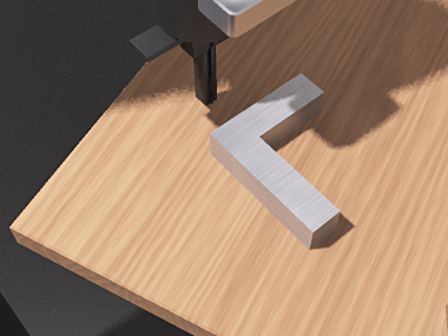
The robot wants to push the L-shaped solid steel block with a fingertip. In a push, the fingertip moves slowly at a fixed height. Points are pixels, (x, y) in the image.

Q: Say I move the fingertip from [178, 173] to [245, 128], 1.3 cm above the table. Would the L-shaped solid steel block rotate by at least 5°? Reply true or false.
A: true

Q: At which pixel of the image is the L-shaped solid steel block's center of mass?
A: [274, 154]

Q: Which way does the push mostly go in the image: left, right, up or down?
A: right
